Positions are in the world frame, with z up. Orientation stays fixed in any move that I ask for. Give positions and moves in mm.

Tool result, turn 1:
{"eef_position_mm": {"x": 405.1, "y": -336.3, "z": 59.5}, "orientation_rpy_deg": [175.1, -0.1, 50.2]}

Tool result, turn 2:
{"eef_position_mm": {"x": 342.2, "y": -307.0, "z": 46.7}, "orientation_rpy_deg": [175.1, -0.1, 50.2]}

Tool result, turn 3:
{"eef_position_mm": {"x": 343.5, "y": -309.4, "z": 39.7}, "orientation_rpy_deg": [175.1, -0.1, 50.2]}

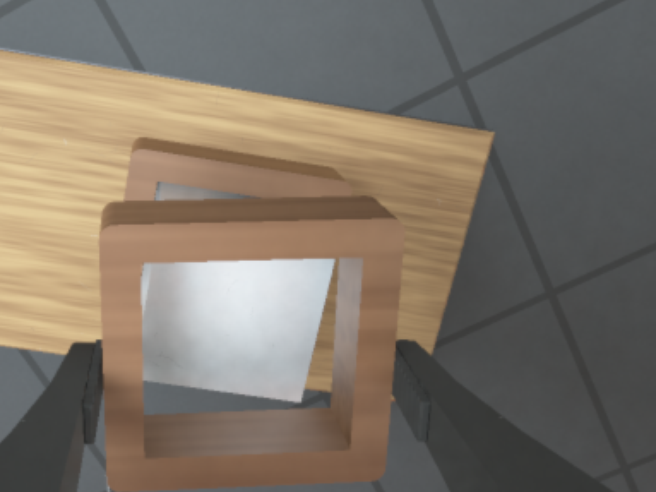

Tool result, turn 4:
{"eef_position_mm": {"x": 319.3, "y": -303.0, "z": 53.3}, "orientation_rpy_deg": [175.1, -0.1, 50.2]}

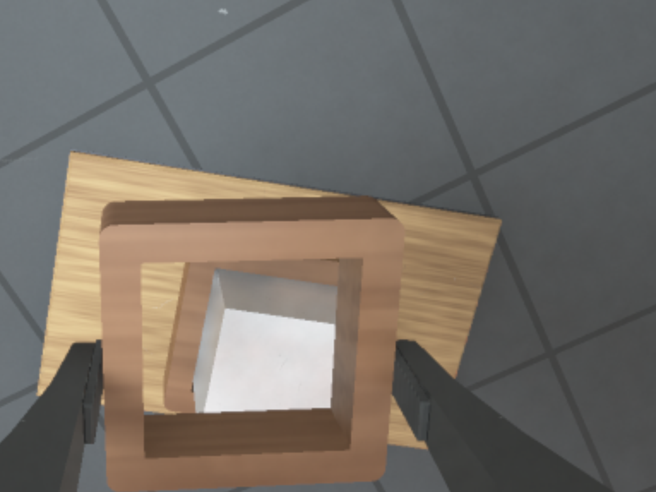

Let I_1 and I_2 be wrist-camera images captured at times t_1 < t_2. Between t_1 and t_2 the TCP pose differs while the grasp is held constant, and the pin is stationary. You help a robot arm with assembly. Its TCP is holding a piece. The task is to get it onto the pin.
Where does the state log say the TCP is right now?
{"x": 319.3, "y": -303.0, "z": 53.3}
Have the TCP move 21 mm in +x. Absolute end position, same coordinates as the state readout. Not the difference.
{"x": 340.3, "y": -303.0, "z": 53.3}
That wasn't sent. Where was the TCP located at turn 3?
{"x": 343.5, "y": -309.4, "z": 39.7}
